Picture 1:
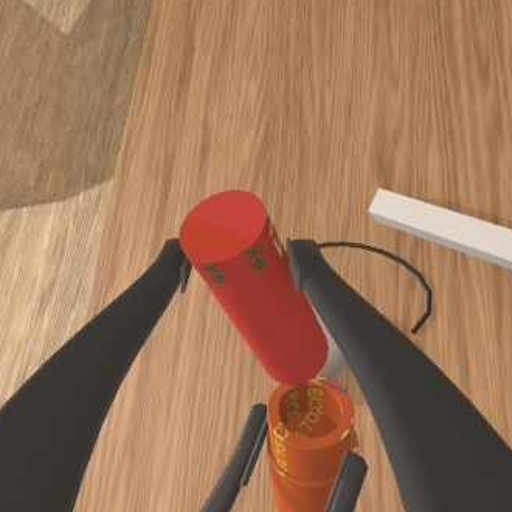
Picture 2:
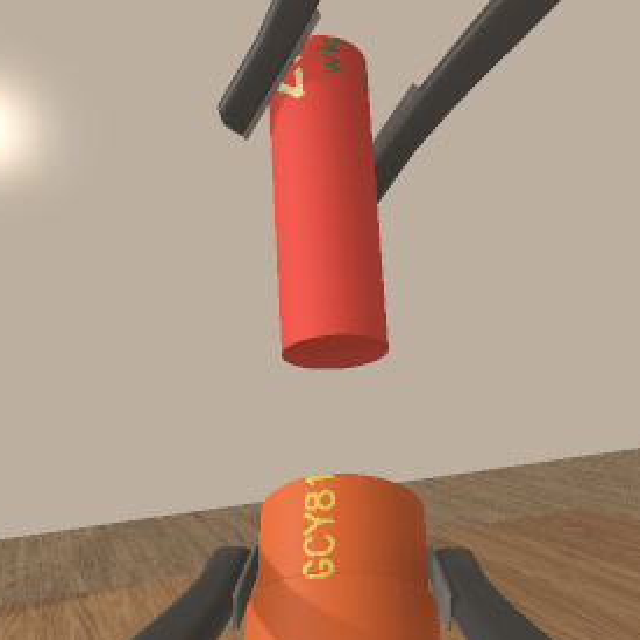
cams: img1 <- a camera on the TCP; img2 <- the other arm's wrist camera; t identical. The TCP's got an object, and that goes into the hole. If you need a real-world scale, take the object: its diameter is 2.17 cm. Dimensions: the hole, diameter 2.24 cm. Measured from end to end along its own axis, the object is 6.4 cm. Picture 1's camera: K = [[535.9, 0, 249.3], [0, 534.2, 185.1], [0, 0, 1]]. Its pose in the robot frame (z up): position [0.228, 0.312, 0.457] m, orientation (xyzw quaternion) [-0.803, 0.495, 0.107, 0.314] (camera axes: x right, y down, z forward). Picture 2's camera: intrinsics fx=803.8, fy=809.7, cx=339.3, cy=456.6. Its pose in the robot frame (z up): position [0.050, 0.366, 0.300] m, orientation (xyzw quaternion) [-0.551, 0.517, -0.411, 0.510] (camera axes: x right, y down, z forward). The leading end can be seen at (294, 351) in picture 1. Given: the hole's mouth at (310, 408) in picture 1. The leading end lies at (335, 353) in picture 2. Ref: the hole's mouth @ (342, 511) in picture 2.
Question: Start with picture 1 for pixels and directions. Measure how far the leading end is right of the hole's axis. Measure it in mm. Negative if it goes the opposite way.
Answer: -4.0
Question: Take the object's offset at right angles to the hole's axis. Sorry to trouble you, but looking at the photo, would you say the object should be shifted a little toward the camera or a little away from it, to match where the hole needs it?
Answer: away
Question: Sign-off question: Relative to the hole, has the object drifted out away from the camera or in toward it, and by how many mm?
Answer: In toward the camera, 3.1 mm
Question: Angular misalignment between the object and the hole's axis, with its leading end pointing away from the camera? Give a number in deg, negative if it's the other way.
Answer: 14
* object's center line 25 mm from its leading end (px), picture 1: (271, 310)
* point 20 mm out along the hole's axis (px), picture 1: (308, 370)
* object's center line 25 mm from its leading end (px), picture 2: (327, 238)
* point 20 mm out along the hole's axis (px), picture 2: (343, 420)
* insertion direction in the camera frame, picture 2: [-0.01, 0.87, -0.50]
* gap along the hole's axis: 33.0 mm
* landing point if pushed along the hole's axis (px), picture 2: (333, 499)
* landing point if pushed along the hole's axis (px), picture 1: (299, 416)
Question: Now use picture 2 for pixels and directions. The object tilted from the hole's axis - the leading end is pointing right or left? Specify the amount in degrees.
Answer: 4° right
